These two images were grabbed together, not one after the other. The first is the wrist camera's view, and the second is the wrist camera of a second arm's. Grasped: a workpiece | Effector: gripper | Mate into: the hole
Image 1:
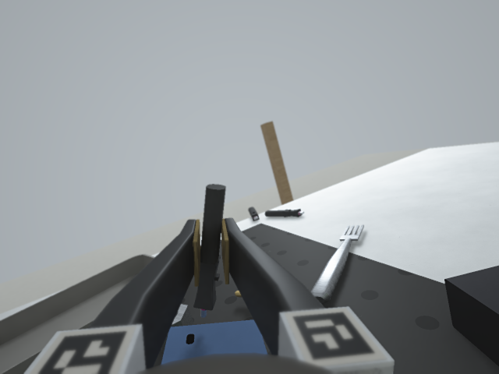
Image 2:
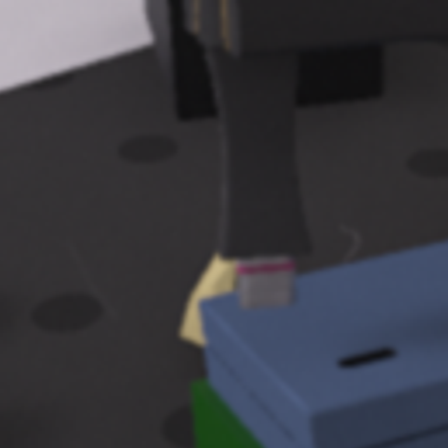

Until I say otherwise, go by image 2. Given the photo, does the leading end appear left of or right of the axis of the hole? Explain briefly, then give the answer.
Leading end at [268, 304], hole at [367, 357]
Gap along the axis ≈ 7.7 mm
Pushed straight in, it lands at [275, 359]
Its miss has a component of 90.9 px left
Scale that way ≈ 7.68 px/mm
Offset = 90.9 / 7.68 = 11.8 mm
Answer: left
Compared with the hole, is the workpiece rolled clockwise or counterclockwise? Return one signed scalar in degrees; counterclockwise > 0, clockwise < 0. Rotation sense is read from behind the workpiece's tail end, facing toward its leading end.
-13
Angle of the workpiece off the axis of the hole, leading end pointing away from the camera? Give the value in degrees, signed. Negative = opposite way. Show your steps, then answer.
If it were straight, the workpiece would be seen about 71° from end-on
It's seen about 79° from end-on
Its tail end leans 79 - 71 = 8° away from the camera, so its leading end points towards the camera
Answer: -8
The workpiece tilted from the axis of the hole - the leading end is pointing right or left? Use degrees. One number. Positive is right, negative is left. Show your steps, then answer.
Leading end at [268, 304]
30 mm back along its center line: [254, 77]
If it were straight, that would be at [237, 82]
The difference has a component of 16.3 px right
At about 7.95 px/mm, that's 16.3 / 7.95 = 2.1 mm
Its tail end leans asin(2.1 / 30) = 4° that way, so its leading end points left
Answer: -4
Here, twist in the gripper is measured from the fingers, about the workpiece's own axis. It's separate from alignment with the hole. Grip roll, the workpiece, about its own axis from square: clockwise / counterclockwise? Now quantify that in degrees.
clockwise, 14°
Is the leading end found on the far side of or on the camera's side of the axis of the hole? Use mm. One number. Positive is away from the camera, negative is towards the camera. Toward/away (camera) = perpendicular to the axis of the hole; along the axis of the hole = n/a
4.3
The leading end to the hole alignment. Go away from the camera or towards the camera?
towards
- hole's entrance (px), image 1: [190, 338]
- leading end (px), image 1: [204, 313]
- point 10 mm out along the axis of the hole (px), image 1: [189, 321]
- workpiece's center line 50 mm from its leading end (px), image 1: [211, 232]
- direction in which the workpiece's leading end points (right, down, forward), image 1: [-0.11, 0.97, 0.21]
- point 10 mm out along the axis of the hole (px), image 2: [358, 286]
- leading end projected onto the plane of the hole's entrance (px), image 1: [204, 325]
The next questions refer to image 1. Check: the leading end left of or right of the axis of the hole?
right
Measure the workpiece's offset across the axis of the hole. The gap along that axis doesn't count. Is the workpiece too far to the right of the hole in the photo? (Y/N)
Y
